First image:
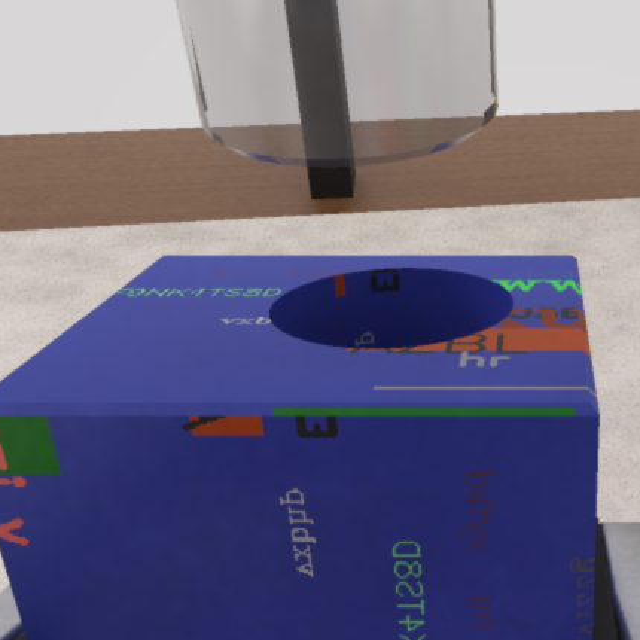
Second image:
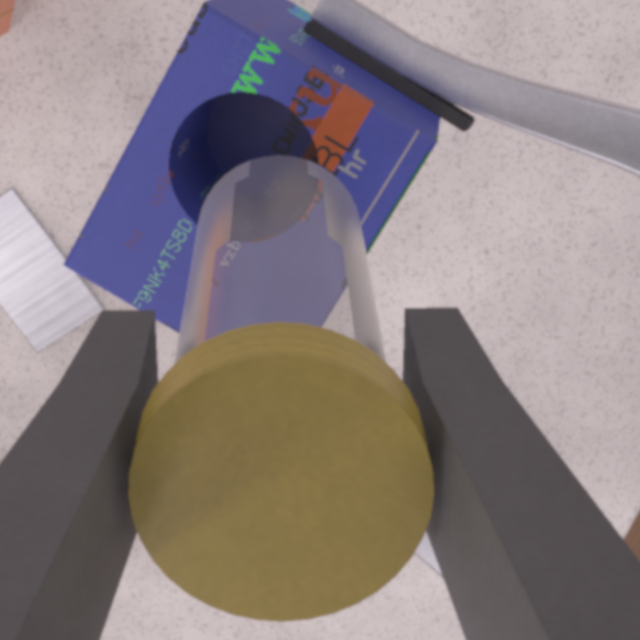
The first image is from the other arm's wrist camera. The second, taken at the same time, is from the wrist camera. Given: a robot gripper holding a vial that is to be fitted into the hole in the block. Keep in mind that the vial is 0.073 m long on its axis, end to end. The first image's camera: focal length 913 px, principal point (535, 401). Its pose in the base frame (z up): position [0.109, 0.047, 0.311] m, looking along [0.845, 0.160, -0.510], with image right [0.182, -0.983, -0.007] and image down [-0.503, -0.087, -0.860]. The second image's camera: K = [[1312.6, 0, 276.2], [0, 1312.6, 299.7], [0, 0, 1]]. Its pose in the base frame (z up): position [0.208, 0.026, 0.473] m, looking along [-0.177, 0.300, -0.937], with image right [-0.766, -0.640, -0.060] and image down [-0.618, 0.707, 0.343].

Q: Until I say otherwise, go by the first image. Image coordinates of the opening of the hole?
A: (393, 303)
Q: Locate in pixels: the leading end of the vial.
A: (354, 120)
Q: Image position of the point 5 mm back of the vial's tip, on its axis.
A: (346, 56)
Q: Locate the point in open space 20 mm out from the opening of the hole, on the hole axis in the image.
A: (378, 92)
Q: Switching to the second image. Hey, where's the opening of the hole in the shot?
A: (243, 168)
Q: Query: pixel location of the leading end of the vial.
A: (279, 232)
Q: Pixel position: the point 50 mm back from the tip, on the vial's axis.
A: (280, 384)
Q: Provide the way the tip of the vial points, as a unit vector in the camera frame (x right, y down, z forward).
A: [0.00, -0.38, 0.93]
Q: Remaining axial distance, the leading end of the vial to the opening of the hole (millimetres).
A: 19 mm
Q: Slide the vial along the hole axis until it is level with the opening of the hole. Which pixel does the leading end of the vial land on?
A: (295, 202)
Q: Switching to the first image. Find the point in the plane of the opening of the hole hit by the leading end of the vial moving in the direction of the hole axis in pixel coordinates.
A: (372, 339)
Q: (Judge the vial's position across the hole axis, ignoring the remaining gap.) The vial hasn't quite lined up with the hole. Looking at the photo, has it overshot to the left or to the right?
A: It has overshot to the left.
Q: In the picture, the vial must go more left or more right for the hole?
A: More right
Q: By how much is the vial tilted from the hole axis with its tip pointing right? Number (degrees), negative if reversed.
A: 2.1
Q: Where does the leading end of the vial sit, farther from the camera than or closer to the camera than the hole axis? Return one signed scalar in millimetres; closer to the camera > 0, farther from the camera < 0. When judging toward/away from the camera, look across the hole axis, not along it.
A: 10
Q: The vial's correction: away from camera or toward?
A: Away from the camera.
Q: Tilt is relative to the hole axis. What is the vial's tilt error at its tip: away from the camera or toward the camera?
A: The tip is off by 9.1° away from the camera.
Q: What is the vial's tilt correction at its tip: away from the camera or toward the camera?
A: The tip needs 9.1° toward the camera.
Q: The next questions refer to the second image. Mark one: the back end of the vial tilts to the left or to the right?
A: right
